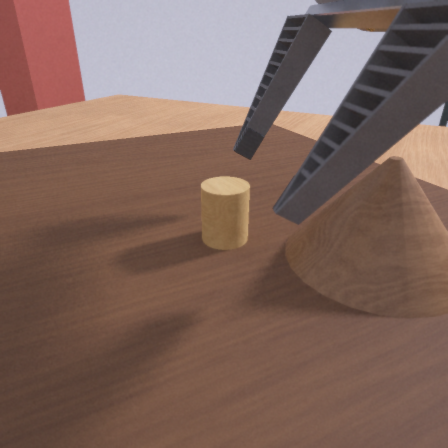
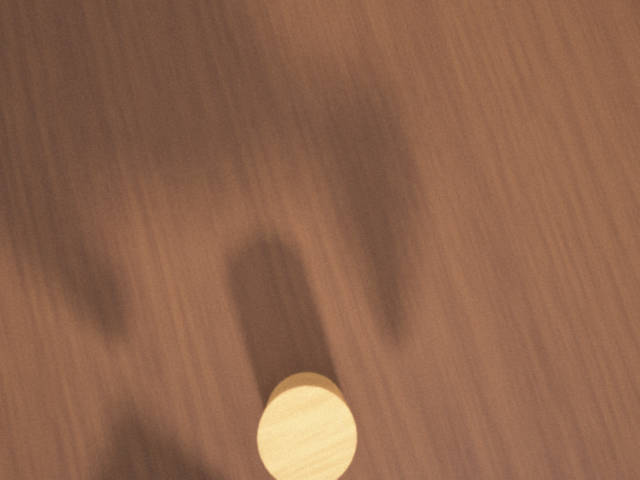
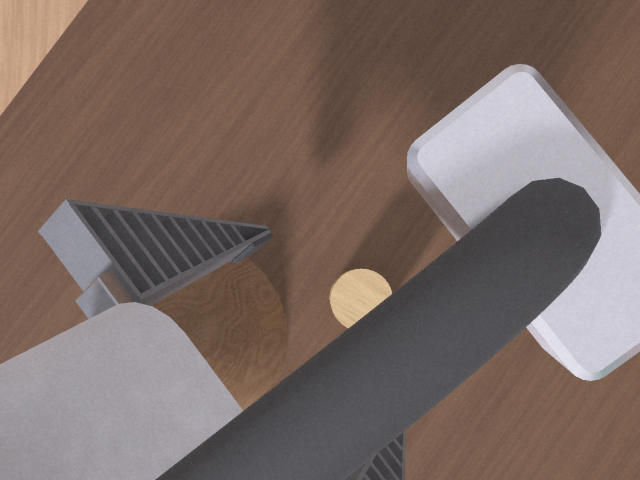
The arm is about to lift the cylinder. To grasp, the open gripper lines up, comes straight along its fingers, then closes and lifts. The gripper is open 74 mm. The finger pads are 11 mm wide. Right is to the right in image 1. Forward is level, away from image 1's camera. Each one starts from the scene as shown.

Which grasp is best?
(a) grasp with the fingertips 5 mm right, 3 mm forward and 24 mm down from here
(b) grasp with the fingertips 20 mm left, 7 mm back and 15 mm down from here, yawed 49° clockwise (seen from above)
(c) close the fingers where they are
(b)
